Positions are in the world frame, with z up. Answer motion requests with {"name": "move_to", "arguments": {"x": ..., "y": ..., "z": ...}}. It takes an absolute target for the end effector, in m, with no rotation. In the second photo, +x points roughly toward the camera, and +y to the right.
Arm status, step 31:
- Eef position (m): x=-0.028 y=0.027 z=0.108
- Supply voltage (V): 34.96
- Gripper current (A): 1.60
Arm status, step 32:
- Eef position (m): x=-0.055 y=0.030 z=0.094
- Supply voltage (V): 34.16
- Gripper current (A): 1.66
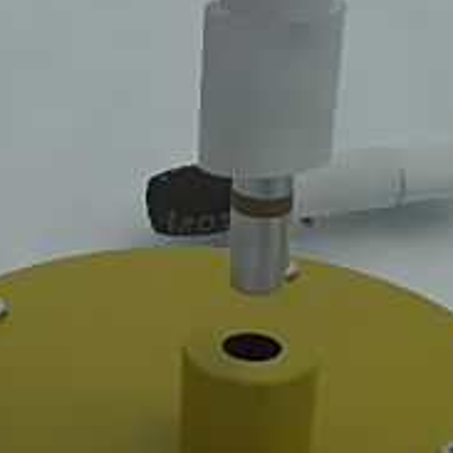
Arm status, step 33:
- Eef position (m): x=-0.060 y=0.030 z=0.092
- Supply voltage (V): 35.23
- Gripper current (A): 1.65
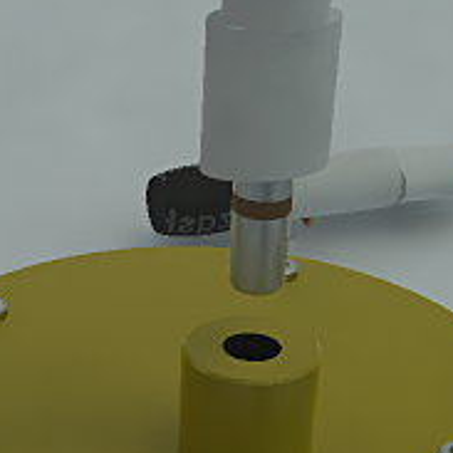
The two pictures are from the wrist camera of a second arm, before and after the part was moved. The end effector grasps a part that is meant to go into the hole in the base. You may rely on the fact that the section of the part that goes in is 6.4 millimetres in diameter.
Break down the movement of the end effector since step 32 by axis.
x=-0.005 y=0.000 z=-0.002
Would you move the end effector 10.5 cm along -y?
{"name": "move_to", "arguments": {"x": -0.060, "y": -0.075, "z": 0.092}}
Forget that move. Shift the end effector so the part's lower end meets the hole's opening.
{"name": "move_to", "arguments": {"x": -0.060, "y": 0.030, "z": 0.084}}
